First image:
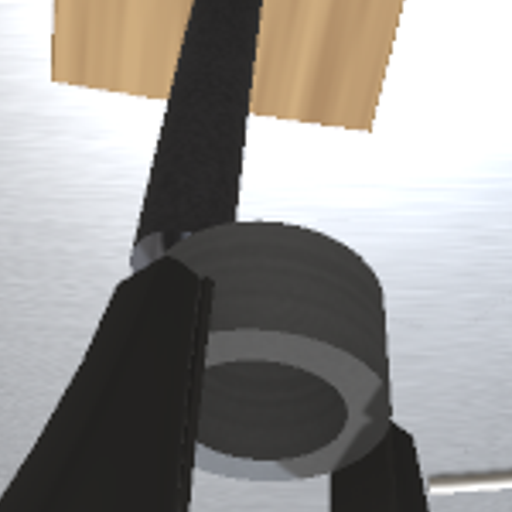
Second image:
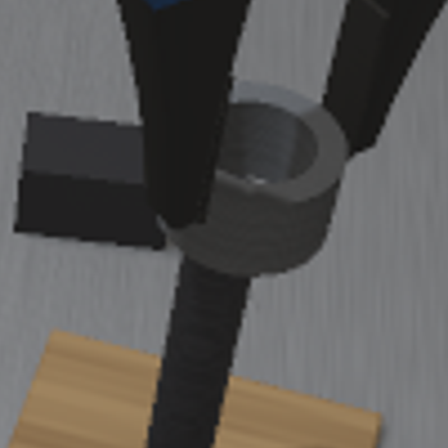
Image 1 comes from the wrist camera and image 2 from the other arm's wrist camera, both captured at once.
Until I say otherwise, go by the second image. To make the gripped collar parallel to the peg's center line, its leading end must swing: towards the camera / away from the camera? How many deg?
0.0°
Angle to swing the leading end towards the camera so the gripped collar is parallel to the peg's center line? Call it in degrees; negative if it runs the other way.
0.0
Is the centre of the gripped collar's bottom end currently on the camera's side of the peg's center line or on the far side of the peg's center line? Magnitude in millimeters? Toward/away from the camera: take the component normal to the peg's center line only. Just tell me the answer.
Camera's side, 8.9 mm
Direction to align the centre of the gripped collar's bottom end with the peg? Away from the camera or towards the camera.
Away
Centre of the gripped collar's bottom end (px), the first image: (265, 305)
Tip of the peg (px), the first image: (180, 267)
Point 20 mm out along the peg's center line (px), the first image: (155, 427)
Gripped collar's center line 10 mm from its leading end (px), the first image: (260, 387)
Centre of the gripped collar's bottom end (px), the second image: (242, 215)
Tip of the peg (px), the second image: (231, 199)
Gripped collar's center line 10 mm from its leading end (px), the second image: (254, 159)
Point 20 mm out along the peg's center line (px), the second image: (255, 86)
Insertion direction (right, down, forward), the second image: [-0.09, 0.62, 0.78]
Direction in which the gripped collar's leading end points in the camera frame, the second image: [-0.09, 0.62, 0.78]
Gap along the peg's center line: 5.8 mm
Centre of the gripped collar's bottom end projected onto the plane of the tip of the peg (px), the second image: (235, 247)
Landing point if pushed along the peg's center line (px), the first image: (268, 263)
